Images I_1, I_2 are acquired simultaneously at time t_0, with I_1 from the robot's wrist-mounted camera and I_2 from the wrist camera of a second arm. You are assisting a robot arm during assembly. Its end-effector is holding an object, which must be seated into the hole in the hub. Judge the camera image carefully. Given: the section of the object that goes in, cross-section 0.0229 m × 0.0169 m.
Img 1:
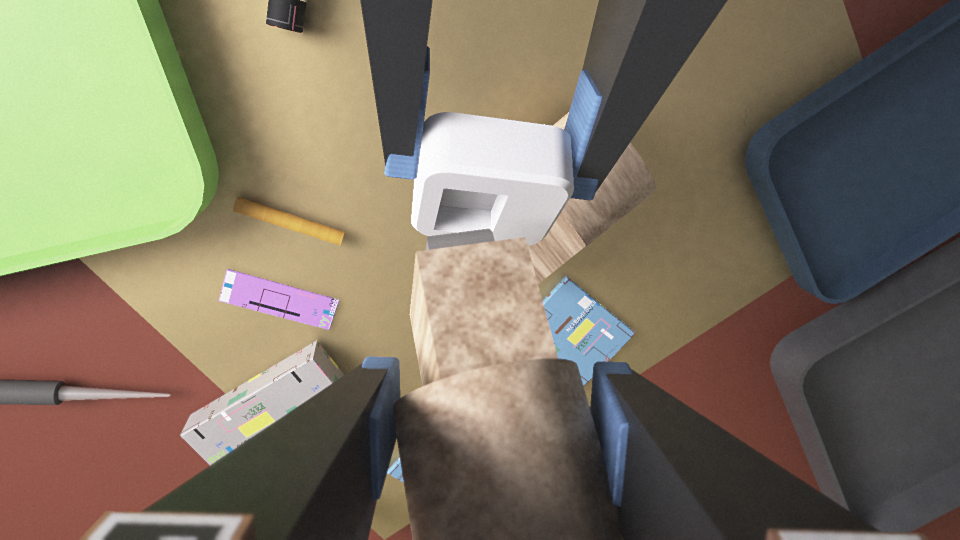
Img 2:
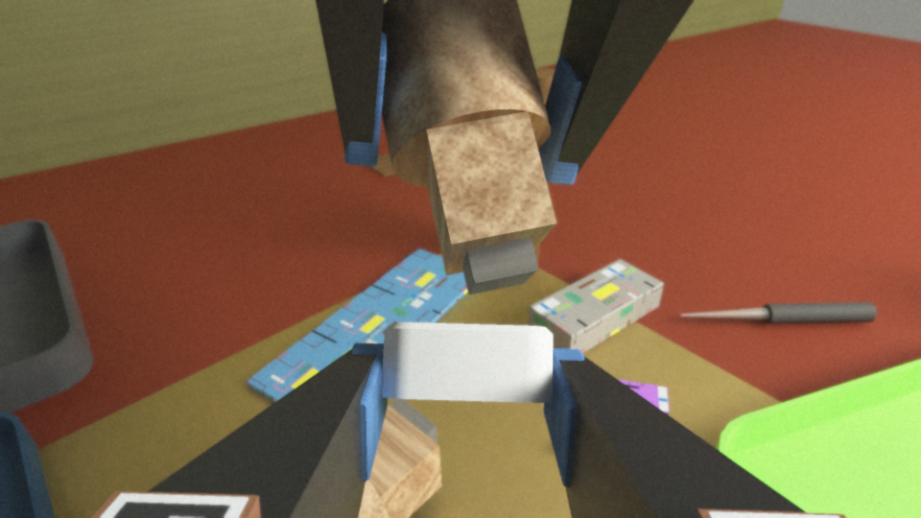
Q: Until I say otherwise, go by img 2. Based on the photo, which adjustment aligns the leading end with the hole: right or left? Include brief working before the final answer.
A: Leading end at [501, 283], hole at [486, 330]
Gap along the axis ≈ 12.7 mm
Pushed straight in, it lands at [500, 330]
Its miss has a component of 14.4 px right
Scale that way ≈ 3.71 px/mm
Offset = 14.4 / 3.71 = 3.9 mm
Answer: Left
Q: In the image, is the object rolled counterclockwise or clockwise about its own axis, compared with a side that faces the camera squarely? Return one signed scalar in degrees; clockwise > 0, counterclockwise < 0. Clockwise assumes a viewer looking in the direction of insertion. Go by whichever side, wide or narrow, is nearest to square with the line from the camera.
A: -9
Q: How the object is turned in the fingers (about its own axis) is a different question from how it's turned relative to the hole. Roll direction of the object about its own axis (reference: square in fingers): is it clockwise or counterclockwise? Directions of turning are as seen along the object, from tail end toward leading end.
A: Clockwise
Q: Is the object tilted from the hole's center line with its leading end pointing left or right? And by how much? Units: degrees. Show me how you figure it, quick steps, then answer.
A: Leading end at [501, 283]
50 mm back along its center line: [462, 116]
If it were straight, that would be at [503, 113]
The difference has a component of 40.4 px left
At about 3.44 px/mm, that's 40.4 / 3.44 = 11.7 mm
Its tail end leans asin(11.7 / 50) = 14° that way, so its leading end points right
Answer: 14° right
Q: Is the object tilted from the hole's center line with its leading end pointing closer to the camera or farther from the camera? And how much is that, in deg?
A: 1° farther
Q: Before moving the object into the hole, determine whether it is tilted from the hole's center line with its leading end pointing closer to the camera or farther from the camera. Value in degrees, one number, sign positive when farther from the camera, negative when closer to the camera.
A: 1
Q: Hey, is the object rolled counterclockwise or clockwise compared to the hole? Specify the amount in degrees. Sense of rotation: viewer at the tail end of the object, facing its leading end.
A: 2° counterclockwise
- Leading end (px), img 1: [454, 250]
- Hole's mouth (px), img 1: [468, 213]
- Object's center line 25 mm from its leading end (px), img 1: [473, 338]
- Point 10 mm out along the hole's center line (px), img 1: [467, 245]
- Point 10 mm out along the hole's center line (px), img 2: [487, 293]
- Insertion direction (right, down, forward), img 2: [-0.03, 0.98, -0.19]
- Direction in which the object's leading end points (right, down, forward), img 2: [0.21, 0.96, -0.19]
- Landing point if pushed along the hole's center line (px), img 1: [456, 209]
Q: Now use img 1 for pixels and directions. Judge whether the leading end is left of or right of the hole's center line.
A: Left
